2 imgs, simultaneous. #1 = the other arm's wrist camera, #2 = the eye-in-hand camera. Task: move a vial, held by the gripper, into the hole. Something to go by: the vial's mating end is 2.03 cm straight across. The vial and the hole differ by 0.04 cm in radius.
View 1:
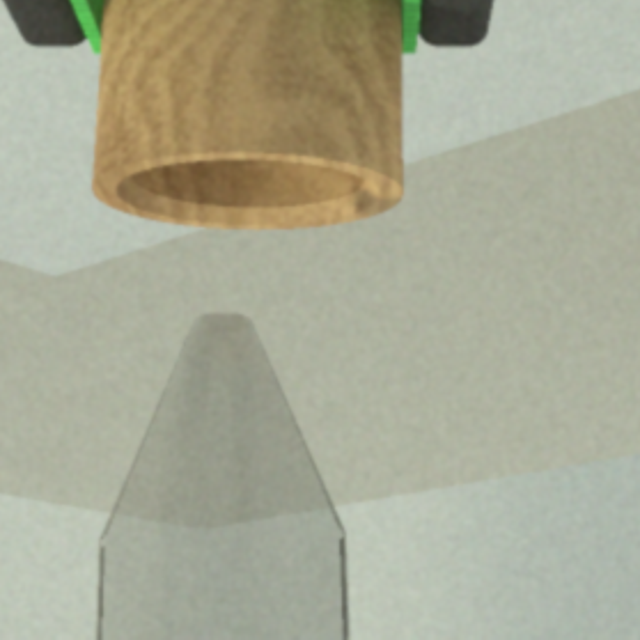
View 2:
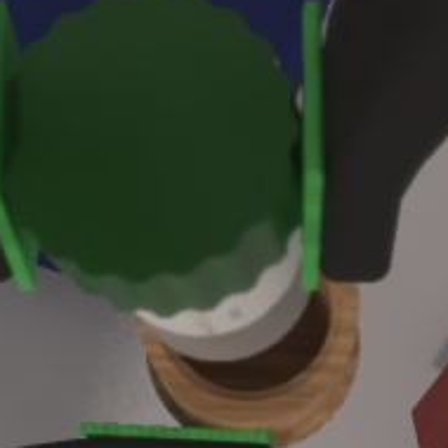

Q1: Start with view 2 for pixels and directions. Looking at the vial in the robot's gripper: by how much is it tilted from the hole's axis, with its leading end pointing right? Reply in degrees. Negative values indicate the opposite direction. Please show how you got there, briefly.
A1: Leading end at (242, 306)
50 mm back along its center line: (172, 182)
If it were straight, that would be at (230, 209)
The difference has a component of 58.1 px left
At about 11.2 px/mm, that's 58.1 / 11.2 = 5.2 mm
Its back end leans asin(5.2 / 50) = 6° that way, so its leading end points right
So: 6
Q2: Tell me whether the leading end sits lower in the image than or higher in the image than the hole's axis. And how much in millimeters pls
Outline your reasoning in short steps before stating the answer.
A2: Leading end at (242, 306), hole at (248, 306)
Gap along the axis ≈ 11.4 mm
Pushed straight in, it lands at (245, 322)
Its miss has a component of 15.3 px toward the bottom of the picture
Scale that way ≈ 7.84 px/mm
Offset = 15.3 / 7.84 = 2.0 mm
So: lower, 2.0 mm
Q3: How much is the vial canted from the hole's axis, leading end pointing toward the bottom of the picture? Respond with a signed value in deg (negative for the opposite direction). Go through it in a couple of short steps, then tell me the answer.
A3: Leading end at (242, 306)
50 mm back along its center line: (172, 182)
If it were straight, that would be at (230, 209)
The difference has a component of 27.7 px toward the top of the picture
At about 10.88 px/mm, that's 27.7 / 10.88 = 2.5 mm
Its back end leans asin(2.5 / 50) = 3° that way, so its leading end points toward the bottom of the picture
So: 3
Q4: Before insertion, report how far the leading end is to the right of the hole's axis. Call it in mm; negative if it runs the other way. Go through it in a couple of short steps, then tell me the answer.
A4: Leading end at (242, 306), hole at (248, 306)
Gap along the axis ≈ 11.4 mm
Pushed straight in, it lands at (245, 322)
Its miss has a component of 3.5 px left
Scale that way ≈ 7.94 px/mm
Offset = 3.5 / 7.94 = 0.4 mm
So: -0.4
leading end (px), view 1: (222, 320)
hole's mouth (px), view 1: (248, 194)
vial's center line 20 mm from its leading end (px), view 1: (223, 561)
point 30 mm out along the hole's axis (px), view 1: (238, 545)
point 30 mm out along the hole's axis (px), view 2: (243, 258)
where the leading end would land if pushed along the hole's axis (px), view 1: (226, 193)
